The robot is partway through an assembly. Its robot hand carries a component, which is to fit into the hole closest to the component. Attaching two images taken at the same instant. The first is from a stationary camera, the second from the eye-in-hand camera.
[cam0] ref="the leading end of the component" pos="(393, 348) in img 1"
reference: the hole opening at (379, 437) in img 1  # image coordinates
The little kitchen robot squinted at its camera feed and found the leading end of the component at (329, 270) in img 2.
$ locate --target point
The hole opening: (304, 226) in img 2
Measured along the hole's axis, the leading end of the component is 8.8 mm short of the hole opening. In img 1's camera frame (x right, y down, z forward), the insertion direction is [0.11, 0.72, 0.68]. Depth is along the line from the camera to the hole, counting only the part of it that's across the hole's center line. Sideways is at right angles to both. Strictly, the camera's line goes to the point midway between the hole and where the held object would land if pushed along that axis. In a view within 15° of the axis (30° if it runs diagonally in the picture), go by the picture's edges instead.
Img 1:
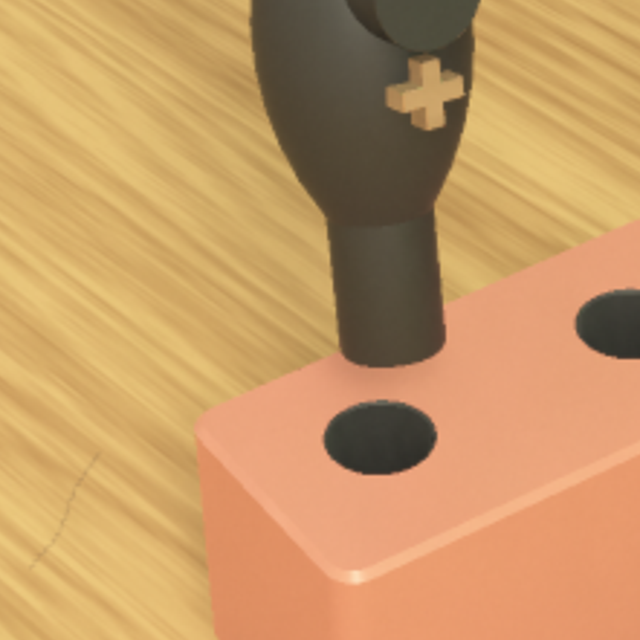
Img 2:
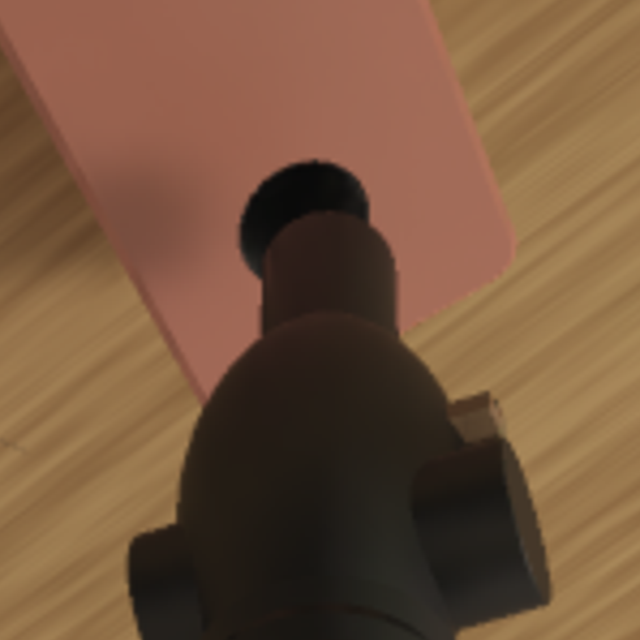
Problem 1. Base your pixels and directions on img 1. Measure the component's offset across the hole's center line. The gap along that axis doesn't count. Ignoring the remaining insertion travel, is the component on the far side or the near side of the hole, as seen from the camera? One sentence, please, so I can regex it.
It is on the far side.
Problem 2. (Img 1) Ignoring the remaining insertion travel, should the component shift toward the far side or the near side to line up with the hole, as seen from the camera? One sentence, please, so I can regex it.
It should shift toward the near side.
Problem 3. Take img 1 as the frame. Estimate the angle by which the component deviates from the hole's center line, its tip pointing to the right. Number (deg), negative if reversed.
3
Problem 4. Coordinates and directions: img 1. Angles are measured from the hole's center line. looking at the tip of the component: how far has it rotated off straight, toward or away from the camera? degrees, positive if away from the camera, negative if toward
-18°
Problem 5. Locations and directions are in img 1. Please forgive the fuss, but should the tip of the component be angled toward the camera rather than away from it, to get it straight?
No
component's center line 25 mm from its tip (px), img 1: (364, 64)
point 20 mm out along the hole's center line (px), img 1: (371, 254)
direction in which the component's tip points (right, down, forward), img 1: [0.14, 0.90, 0.42]
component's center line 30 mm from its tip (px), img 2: (328, 543)
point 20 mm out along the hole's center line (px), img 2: (399, 376)
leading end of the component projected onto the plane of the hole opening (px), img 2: (289, 207)
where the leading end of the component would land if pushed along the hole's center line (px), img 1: (396, 426)
